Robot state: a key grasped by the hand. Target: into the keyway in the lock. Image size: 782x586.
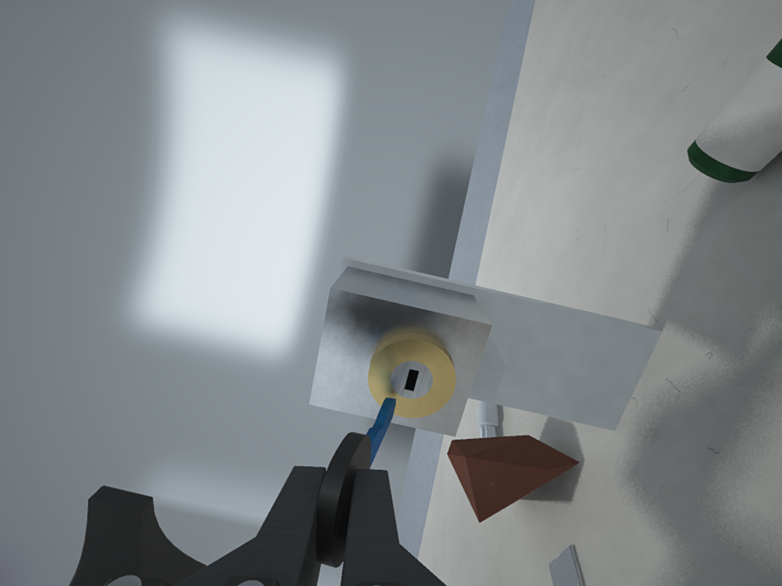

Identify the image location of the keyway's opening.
(411, 380)
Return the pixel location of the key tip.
(391, 401)
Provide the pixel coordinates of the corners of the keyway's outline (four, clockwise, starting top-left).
(409, 368), (419, 370), (413, 391), (404, 389)
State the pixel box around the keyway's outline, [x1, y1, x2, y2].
[404, 368, 419, 391]
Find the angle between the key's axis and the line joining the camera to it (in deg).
32°
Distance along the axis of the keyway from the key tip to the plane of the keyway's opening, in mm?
2 mm
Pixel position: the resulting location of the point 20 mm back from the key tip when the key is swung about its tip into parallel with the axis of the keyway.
(388, 447)
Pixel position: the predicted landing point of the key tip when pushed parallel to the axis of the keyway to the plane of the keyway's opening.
(392, 396)
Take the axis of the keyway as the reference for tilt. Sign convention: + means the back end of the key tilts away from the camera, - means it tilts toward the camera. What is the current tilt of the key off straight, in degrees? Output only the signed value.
-3
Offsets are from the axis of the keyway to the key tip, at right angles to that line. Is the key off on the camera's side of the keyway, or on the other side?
the other side
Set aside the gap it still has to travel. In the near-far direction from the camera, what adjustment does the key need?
Move it nearer the camera.
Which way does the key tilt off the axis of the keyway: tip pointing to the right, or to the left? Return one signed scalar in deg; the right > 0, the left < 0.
+11
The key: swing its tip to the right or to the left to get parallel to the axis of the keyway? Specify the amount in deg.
Left, 11°
